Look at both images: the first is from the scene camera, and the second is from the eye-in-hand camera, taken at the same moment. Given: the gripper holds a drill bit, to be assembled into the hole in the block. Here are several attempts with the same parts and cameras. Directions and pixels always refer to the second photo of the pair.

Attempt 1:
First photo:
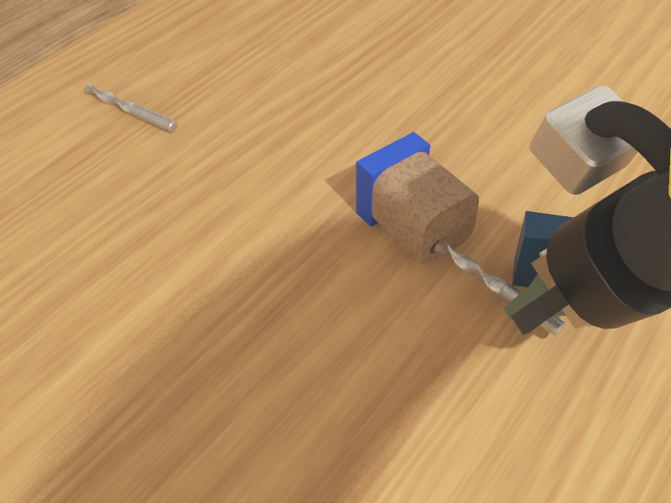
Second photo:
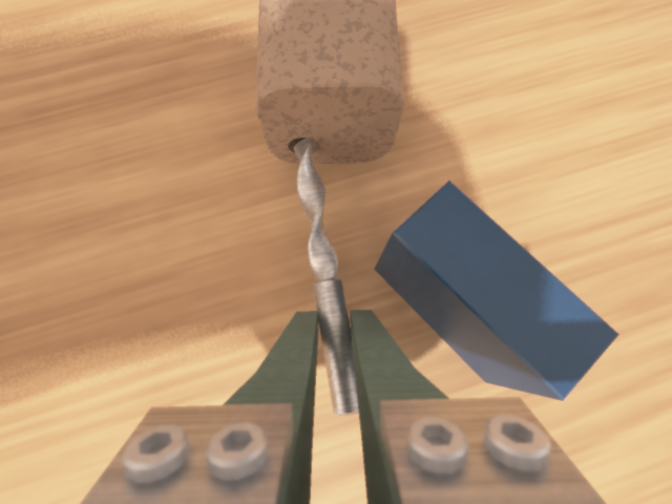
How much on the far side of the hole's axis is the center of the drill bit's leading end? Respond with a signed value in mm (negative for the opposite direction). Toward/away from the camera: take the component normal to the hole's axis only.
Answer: -3
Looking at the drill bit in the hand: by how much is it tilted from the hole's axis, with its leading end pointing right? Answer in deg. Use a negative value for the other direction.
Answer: -9

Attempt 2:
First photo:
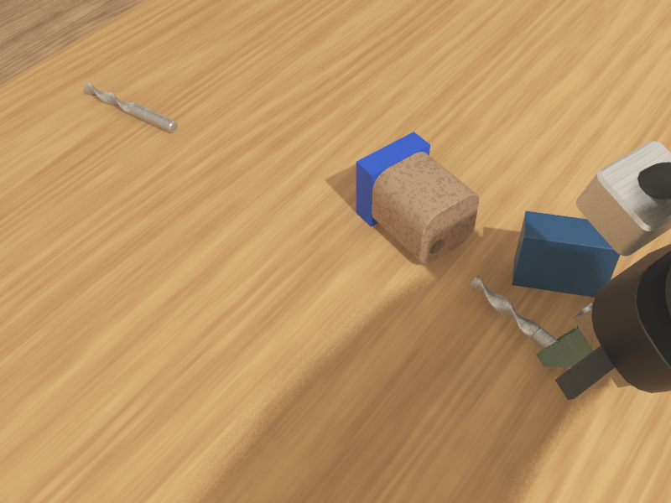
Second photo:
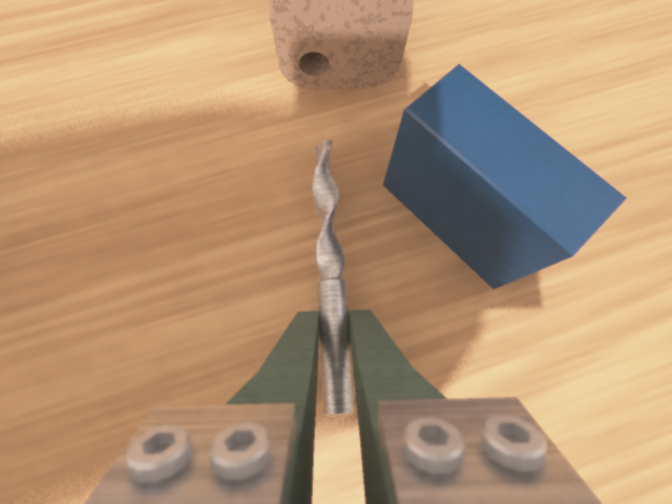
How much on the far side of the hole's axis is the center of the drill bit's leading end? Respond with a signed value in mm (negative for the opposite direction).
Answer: 5
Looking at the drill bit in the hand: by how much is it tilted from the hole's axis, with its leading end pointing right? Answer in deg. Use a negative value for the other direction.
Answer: -2

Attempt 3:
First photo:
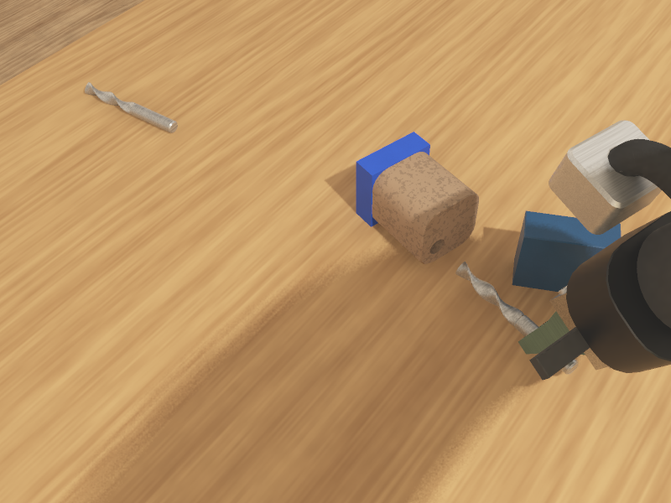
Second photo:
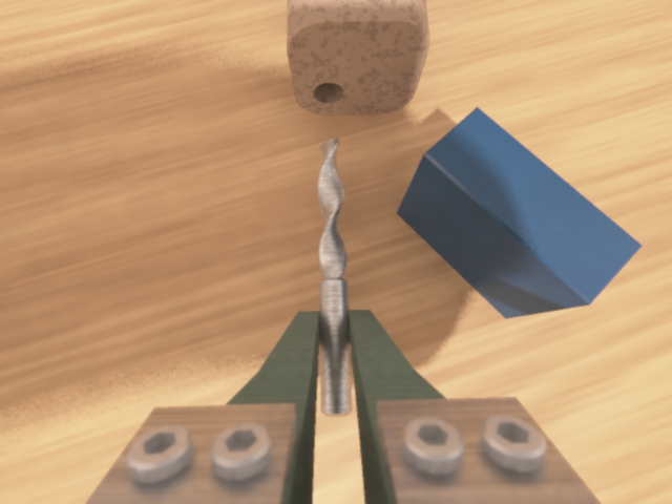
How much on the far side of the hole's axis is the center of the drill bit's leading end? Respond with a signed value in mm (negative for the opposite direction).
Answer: 0
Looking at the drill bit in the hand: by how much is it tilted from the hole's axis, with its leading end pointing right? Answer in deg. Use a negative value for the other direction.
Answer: 0

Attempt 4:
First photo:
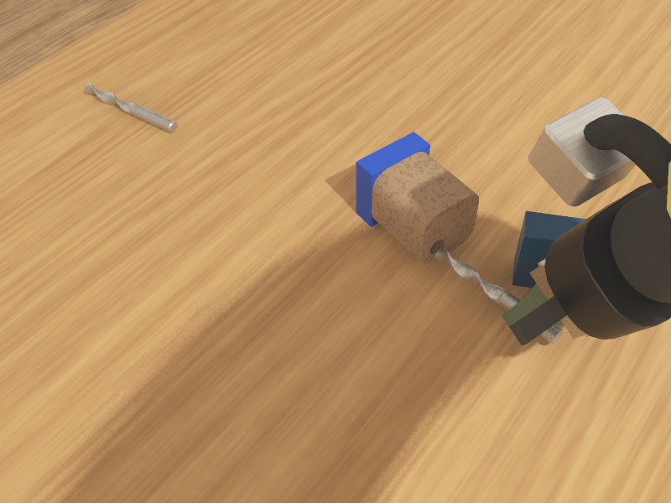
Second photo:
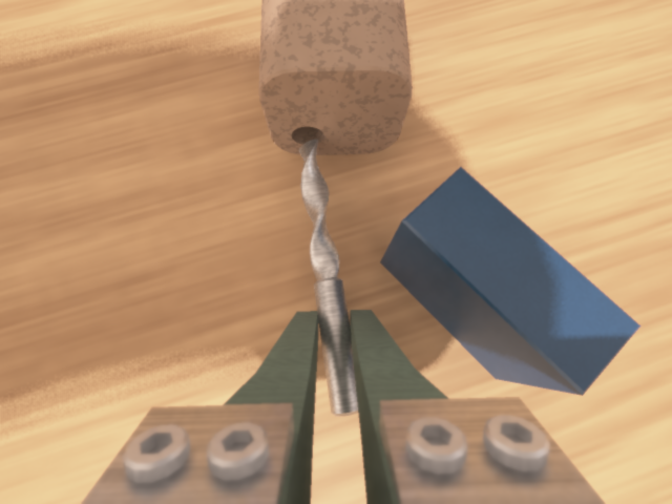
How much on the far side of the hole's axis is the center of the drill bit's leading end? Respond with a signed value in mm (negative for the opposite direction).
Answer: 3
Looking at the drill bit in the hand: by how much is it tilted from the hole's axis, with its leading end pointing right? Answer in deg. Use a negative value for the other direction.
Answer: -7

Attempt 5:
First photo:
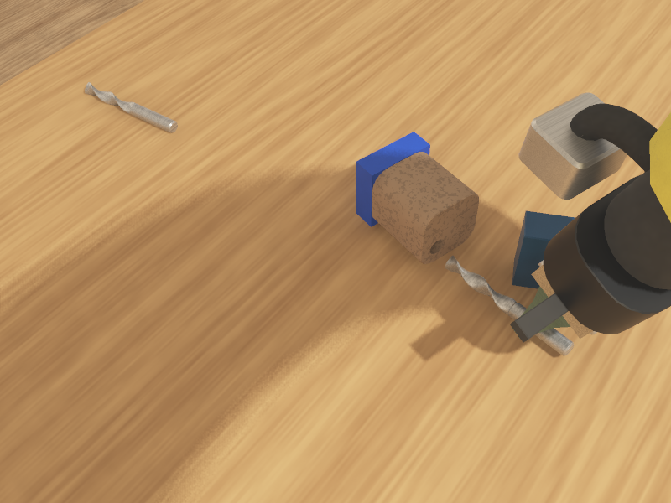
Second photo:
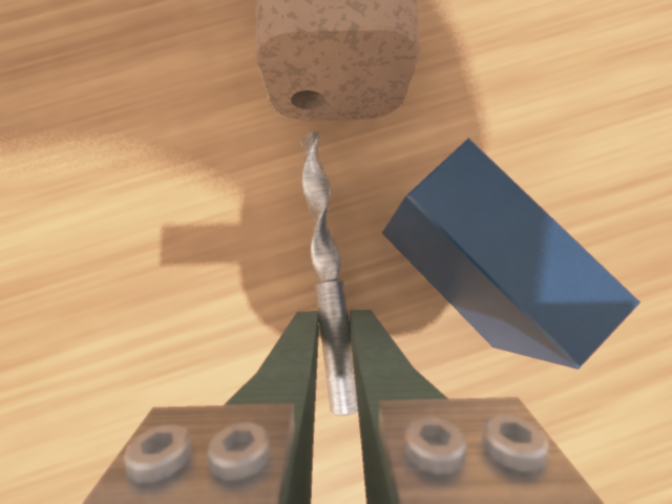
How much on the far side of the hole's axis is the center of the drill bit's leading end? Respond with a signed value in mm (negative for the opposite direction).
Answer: 4
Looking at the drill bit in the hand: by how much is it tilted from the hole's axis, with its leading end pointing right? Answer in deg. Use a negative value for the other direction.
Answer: -6
